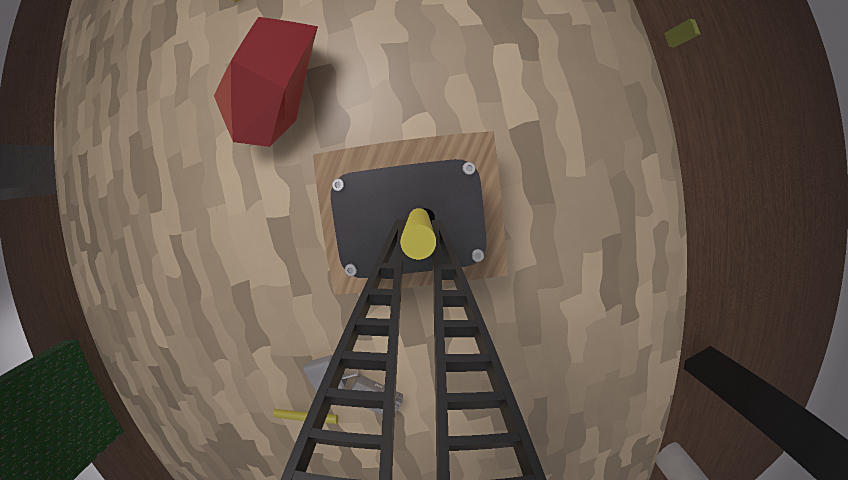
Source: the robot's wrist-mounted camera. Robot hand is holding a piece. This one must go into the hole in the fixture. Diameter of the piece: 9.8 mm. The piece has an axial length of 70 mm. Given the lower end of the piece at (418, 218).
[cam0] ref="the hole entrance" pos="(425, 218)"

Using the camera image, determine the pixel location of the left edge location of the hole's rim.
(415, 218)
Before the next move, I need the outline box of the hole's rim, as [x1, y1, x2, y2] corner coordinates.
[415, 208, 435, 228]
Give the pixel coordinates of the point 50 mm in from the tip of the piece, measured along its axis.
(418, 232)
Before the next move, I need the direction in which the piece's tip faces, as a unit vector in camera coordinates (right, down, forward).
[-0.01, -0.16, 0.99]
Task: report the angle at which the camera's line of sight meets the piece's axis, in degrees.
5°
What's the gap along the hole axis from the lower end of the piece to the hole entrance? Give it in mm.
Hard to tell when looking along the axis: probably 0 to 14 mm. A look from the side would help.
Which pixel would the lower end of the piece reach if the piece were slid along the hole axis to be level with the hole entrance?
(419, 216)
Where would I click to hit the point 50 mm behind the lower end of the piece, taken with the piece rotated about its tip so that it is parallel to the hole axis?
(416, 231)
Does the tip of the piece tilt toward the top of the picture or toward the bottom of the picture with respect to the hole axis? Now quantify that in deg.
0°
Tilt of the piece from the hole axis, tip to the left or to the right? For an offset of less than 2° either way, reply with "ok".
ok
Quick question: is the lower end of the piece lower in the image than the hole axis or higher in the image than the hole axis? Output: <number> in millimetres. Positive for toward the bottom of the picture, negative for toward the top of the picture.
-0.7
